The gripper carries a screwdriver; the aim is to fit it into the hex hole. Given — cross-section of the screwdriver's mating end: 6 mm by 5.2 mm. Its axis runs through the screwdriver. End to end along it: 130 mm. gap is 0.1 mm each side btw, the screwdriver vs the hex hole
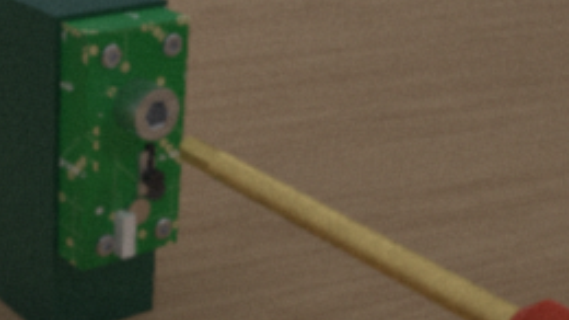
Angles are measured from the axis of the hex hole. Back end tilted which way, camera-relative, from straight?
Away from the camera.
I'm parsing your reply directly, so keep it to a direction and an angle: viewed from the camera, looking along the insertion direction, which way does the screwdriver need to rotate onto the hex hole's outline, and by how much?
counterclockwise 21°
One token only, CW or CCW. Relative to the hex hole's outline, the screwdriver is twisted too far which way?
CW
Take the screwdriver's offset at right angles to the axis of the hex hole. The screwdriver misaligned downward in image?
Yes
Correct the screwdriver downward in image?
No
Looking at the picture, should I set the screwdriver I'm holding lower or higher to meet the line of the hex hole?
higher
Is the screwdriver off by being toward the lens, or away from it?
Away from the lens, 2.3 mm.
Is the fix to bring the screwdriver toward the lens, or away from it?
Toward the lens, 2.3 mm.
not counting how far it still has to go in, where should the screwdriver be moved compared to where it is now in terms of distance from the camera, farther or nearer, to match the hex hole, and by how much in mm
nearer, 2.3 mm
